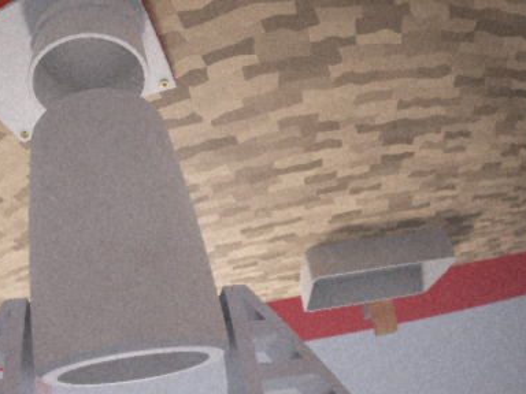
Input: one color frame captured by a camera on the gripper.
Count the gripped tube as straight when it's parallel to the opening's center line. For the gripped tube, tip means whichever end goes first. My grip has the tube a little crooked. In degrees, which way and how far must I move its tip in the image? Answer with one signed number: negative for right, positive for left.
-4°
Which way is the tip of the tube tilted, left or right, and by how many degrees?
Left, 4 degrees
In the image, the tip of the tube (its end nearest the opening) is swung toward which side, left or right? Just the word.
left
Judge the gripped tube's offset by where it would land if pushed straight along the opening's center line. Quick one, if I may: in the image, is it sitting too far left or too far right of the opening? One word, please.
right
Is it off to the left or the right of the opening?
right
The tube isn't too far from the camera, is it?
No, it isn't.
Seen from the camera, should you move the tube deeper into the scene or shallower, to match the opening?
Deeper
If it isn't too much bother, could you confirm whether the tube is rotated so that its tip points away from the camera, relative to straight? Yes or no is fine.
Yes
